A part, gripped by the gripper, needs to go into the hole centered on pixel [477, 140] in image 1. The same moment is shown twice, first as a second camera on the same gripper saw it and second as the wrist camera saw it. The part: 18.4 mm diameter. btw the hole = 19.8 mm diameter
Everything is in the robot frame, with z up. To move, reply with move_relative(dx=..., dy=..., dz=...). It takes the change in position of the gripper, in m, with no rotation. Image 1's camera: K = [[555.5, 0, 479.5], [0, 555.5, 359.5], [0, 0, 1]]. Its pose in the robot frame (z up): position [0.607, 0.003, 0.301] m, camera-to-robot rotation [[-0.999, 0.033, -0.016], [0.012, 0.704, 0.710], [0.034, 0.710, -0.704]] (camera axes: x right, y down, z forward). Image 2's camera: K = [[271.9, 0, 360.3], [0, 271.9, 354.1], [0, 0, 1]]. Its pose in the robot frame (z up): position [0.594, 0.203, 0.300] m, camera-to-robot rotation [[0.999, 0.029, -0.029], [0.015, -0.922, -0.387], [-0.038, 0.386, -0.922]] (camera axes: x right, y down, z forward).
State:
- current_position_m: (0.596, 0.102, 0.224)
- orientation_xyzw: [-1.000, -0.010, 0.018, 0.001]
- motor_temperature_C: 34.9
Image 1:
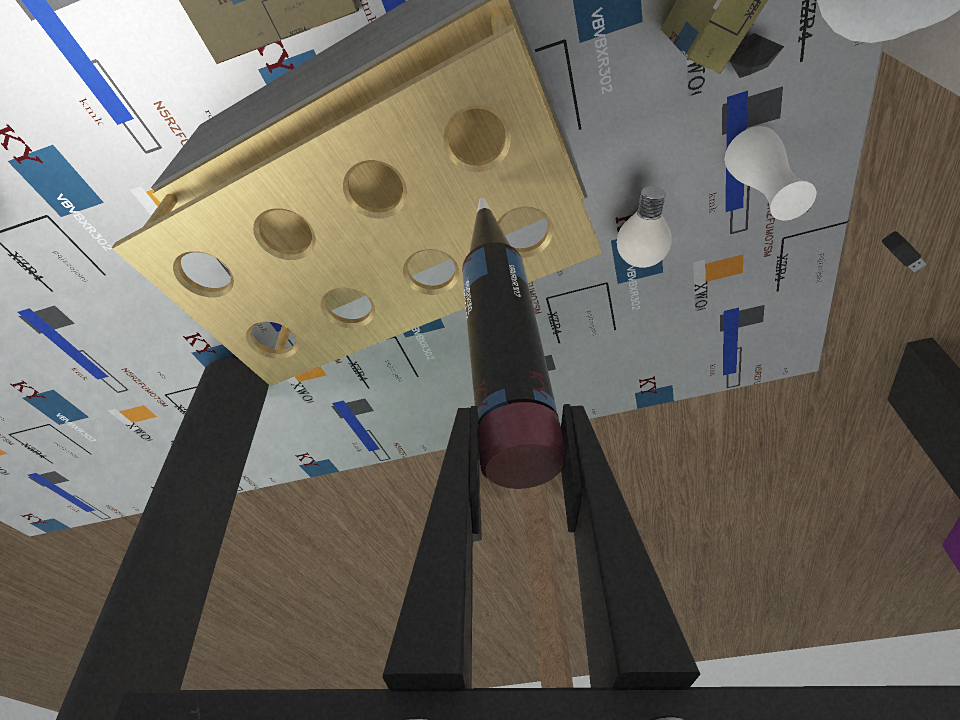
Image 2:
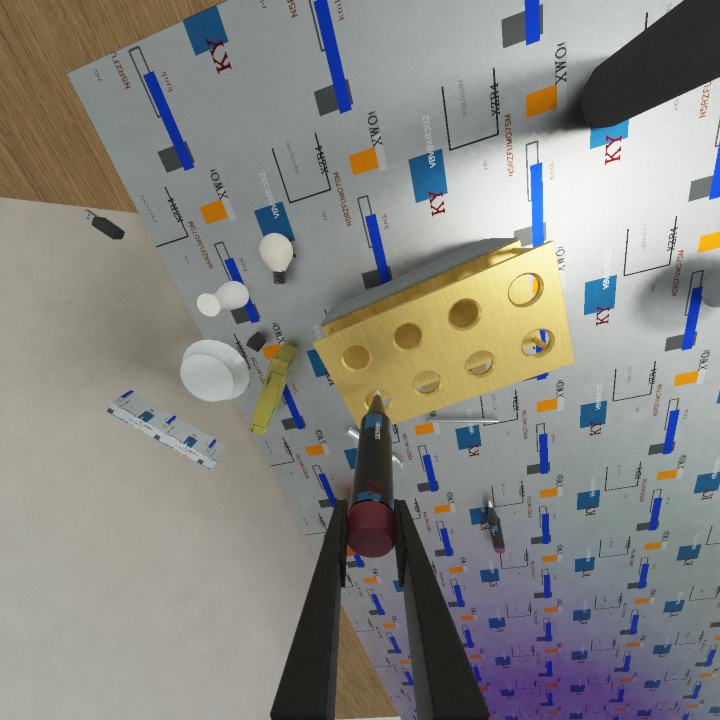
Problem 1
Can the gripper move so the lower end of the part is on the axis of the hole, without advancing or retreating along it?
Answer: move_relative(dx=0.001, dy=-0.016, dz=0.000)
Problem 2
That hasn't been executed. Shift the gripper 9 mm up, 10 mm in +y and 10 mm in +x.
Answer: move_relative(dx=0.010, dy=0.010, dz=0.009)
